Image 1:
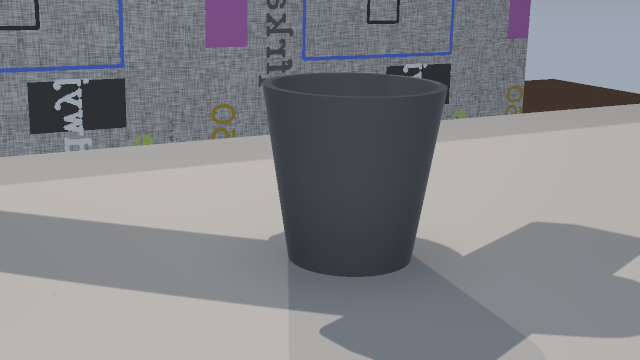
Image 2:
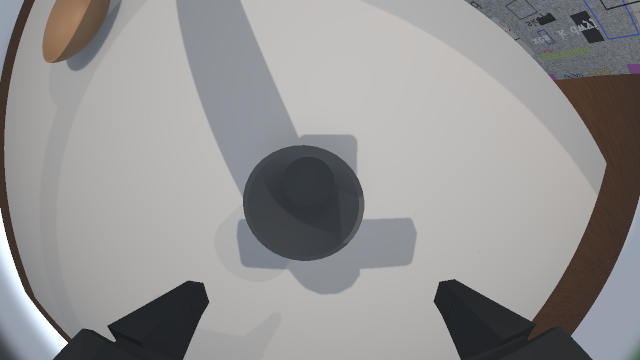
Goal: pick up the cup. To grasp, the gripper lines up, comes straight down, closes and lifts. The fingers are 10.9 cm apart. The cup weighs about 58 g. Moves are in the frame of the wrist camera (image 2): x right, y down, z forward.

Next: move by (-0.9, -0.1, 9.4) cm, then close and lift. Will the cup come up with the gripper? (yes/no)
no

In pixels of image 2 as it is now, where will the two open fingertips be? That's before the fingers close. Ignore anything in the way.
(246, 242) and (375, 242)

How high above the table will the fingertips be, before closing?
4.6 cm

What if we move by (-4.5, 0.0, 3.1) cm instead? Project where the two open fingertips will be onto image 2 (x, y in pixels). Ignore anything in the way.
(168, 261) and (337, 274)

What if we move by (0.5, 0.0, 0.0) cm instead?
(215, 293) and (445, 289)

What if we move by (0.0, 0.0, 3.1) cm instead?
(228, 270) and (413, 269)

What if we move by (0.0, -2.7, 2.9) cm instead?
(224, 227) and (418, 226)

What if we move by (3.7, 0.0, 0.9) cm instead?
(285, 292) and (484, 274)

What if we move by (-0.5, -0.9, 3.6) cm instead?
(224, 252) and (404, 253)

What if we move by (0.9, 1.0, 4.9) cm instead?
(251, 276) and (413, 273)

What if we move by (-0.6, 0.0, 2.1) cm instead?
(212, 275) and (409, 277)
